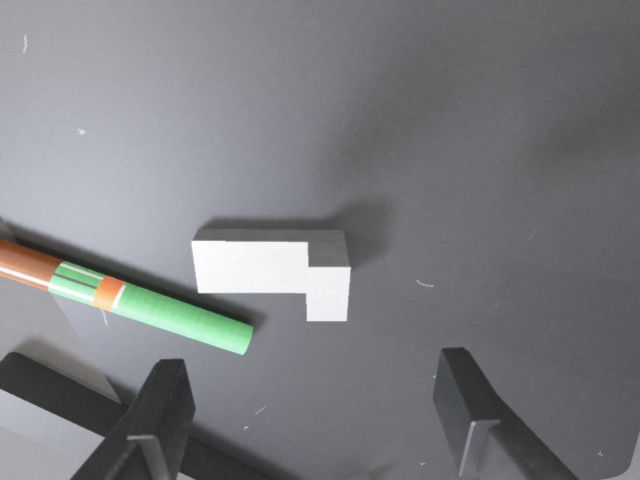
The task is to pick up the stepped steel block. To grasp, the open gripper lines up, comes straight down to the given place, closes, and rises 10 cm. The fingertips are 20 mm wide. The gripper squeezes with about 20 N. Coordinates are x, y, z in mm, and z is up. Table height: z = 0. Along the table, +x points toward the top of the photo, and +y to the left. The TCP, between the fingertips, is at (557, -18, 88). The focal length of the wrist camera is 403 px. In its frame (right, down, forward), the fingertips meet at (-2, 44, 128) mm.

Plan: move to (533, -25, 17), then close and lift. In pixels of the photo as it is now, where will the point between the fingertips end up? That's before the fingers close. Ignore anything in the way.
(325, 303)

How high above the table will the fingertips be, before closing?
17 mm

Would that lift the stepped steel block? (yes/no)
yes

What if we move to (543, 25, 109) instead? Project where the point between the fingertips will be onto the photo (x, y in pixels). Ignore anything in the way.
(168, 475)

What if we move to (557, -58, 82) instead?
(434, 360)
